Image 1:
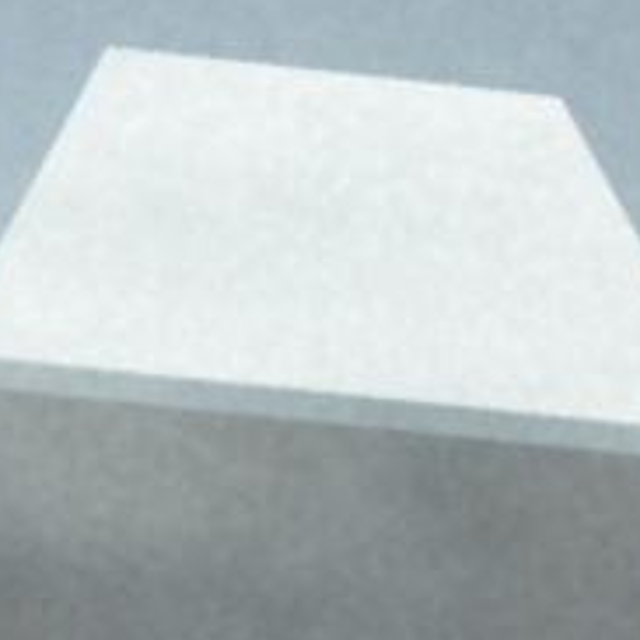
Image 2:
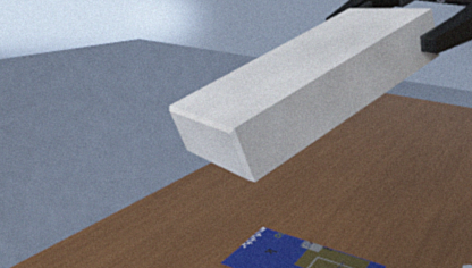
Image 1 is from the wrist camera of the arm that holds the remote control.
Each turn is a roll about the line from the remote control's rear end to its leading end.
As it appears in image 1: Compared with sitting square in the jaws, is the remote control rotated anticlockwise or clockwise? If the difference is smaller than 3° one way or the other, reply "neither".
Clockwise

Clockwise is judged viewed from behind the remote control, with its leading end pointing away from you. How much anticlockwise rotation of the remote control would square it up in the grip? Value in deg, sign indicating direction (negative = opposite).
6
